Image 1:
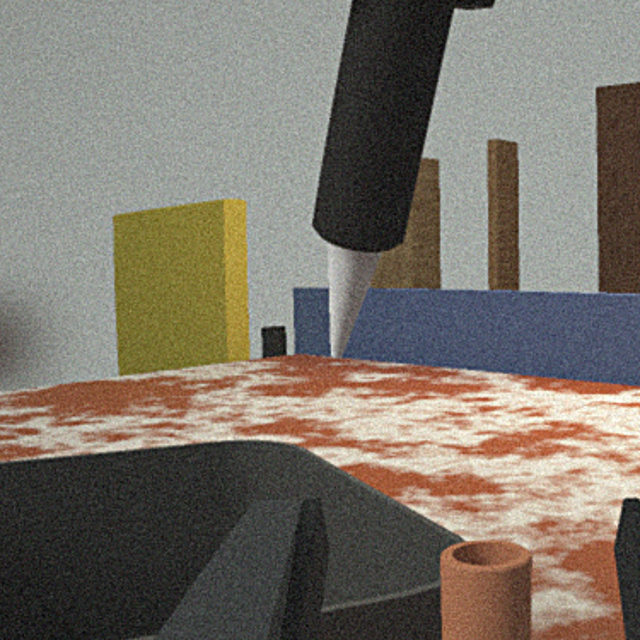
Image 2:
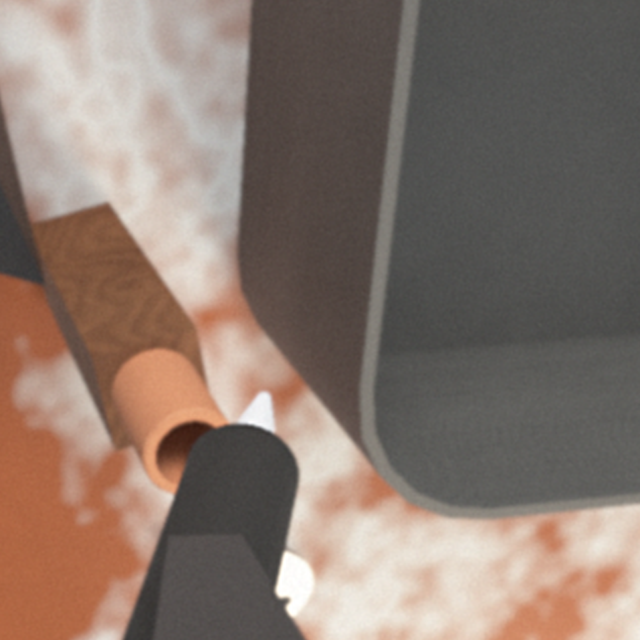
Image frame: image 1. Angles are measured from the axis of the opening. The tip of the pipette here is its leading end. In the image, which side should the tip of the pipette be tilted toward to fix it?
Right
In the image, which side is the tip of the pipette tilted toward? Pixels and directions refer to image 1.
Left
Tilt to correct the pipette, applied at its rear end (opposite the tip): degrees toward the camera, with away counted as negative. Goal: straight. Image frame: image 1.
-21.6°
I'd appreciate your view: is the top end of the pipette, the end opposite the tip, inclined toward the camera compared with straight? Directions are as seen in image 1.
Yes
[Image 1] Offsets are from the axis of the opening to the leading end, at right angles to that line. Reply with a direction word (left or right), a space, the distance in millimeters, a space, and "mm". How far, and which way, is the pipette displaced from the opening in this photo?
left 23 mm
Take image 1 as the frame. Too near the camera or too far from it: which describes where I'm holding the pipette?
Too near the camera.
